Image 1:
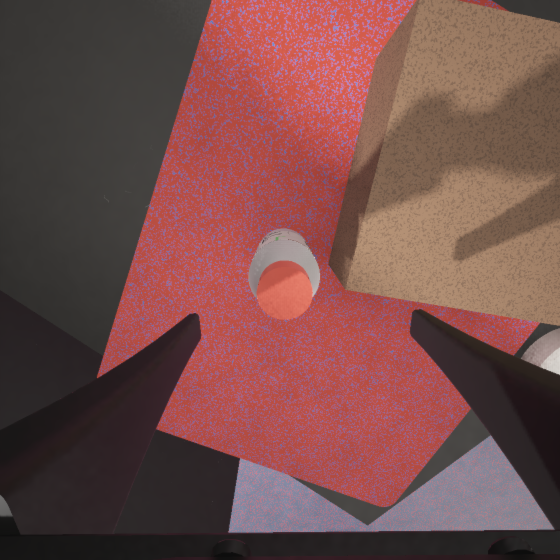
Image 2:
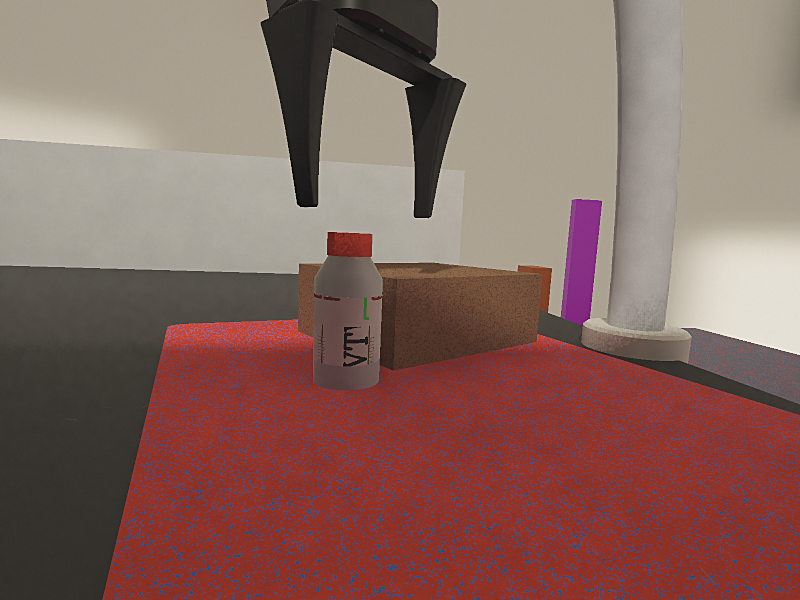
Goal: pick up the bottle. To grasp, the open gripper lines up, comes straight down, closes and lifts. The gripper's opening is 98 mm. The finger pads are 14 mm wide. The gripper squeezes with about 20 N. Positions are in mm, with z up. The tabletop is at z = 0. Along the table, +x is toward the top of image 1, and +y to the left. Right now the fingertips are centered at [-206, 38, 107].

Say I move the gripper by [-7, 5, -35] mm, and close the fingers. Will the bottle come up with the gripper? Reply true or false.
false
